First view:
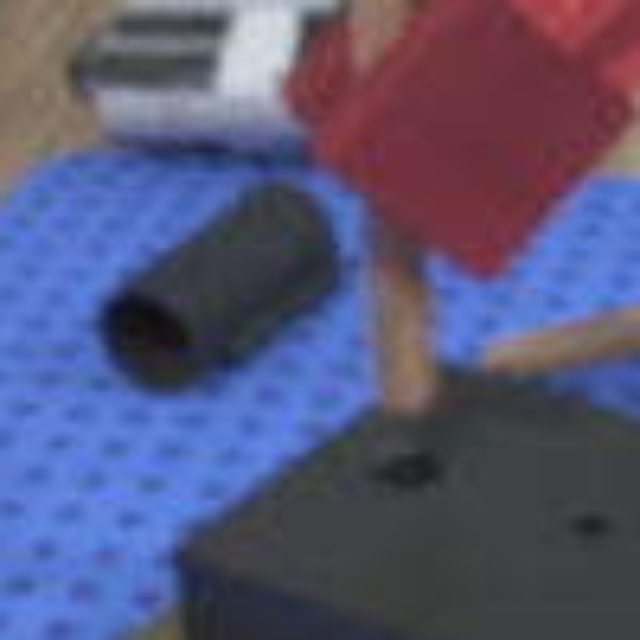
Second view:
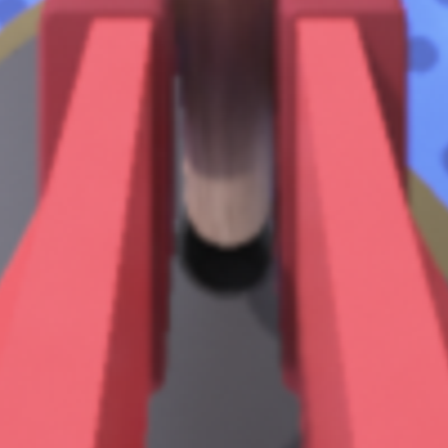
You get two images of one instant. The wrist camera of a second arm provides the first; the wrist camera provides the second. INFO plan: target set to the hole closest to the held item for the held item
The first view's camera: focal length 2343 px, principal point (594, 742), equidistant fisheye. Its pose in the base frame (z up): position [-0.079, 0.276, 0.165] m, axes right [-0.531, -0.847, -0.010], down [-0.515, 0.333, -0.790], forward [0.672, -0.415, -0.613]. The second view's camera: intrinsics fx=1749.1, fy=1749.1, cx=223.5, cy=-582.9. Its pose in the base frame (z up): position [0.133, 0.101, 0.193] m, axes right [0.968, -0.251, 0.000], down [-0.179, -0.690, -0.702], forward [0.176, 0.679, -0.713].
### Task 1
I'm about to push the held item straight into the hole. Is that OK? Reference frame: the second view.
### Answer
Yes. It's lined up and straight, so guide it straight in.
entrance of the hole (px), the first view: (408, 466)
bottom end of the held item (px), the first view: (405, 412)
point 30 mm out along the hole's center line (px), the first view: (395, 253)
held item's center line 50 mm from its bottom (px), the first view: (386, 37)
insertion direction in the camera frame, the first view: [0.01, 0.79, 0.61]
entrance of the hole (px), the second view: (228, 242)
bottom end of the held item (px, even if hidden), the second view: (228, 213)
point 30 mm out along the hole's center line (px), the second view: (229, 116)
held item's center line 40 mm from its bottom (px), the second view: (223, 26)
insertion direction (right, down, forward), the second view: [0.00, 0.70, 0.71]
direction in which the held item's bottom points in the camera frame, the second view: [0.01, 0.70, 0.71]
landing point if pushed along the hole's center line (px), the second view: (228, 243)
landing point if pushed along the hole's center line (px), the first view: (408, 466)
